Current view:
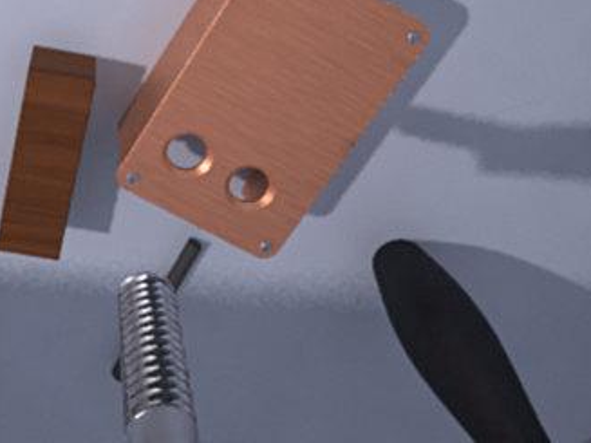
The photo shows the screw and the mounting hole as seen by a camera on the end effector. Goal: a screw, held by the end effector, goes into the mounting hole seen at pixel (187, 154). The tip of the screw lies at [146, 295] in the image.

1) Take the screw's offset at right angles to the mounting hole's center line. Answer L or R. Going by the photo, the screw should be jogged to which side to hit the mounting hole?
R
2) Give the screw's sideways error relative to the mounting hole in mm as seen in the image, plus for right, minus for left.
-17 mm
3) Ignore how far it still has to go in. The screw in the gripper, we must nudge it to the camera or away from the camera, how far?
Away from the camera, 23 mm.
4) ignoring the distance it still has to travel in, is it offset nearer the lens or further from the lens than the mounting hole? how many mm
nearer the lens, 23 mm
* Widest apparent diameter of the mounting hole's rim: 40 px
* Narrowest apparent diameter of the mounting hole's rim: 36 px
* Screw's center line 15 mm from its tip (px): [153, 364]
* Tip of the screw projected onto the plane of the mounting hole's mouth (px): [126, 101]
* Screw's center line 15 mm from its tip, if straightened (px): [153, 364]
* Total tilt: 0°
